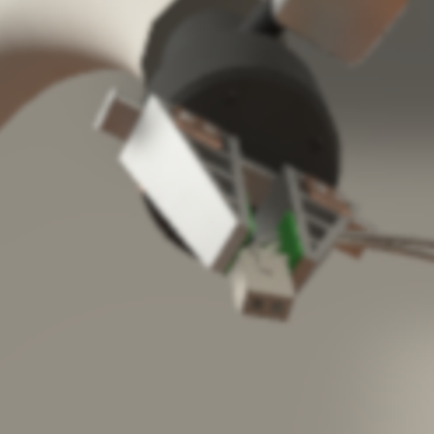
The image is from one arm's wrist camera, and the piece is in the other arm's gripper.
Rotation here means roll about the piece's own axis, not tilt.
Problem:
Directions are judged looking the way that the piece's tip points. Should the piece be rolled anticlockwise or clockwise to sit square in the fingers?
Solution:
anticlockwise

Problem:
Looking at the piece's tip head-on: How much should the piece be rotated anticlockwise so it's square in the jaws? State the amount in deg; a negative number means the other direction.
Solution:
-17

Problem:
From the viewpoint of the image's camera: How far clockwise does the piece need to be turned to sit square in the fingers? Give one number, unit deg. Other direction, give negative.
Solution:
17
